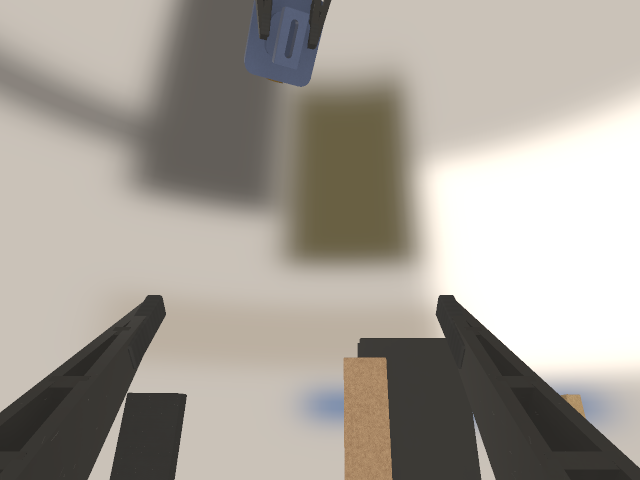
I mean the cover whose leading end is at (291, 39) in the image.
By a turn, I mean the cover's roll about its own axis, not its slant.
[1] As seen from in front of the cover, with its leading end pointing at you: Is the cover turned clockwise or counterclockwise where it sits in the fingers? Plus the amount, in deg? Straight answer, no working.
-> 5° clockwise
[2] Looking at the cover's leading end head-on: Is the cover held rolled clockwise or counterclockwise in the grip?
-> clockwise
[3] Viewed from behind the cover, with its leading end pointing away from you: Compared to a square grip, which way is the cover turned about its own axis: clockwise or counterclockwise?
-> counterclockwise
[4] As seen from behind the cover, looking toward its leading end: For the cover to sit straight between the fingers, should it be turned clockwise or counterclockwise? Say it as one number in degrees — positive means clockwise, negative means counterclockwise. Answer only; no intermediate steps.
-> +5
